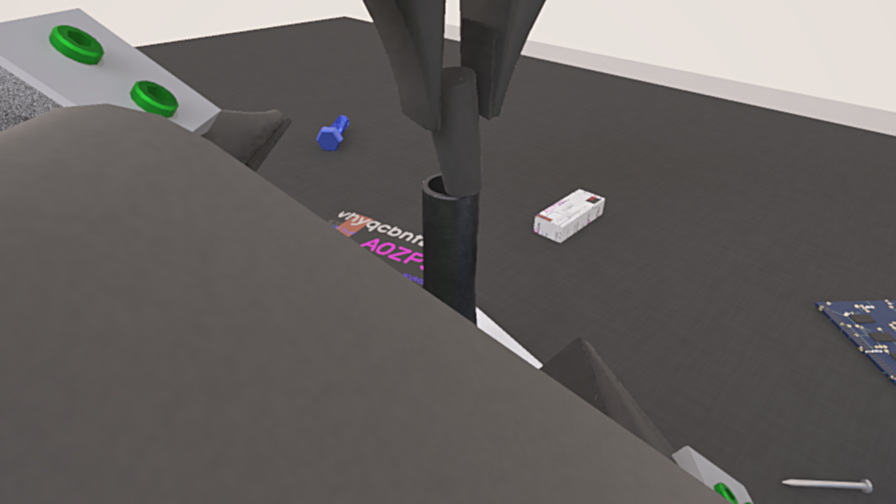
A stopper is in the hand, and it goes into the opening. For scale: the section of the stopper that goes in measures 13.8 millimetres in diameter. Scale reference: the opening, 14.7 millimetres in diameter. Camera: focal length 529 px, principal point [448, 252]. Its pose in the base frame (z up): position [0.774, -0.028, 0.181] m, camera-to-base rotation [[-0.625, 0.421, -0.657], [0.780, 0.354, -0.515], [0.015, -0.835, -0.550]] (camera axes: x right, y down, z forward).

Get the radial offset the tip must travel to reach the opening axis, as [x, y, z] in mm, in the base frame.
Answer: [-0.5, -5.3, 0.0]
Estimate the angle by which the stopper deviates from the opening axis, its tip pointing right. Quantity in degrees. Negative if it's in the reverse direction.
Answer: +9
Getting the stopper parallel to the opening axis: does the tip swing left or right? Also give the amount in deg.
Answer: Left, 9°
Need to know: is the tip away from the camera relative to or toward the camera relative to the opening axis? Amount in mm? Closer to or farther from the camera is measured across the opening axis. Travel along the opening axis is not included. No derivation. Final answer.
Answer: Toward, 3.6 mm
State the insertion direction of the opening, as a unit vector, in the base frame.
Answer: [0.00, 0.00, -1.00]
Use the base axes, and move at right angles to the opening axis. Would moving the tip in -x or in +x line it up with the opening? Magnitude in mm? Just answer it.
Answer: -x, 0.5 mm
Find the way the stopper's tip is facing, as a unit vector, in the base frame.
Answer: [-0.17, 0.07, -0.98]
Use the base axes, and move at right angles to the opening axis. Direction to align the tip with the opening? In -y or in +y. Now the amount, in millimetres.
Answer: -y, 5.3 mm
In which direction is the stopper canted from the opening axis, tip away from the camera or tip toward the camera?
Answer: Away
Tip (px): [464, 186]
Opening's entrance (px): [451, 184]
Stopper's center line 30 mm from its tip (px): [449, 90]
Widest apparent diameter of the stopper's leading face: 38 px
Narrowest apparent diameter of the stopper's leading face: 20 px
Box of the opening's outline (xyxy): [427, 174, 475, 195]
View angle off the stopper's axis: 58°
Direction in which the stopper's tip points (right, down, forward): [0.15, 0.77, 0.62]
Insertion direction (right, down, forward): [-0.02, 0.84, 0.55]
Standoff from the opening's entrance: 1.2 mm
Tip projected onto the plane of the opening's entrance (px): [463, 190]
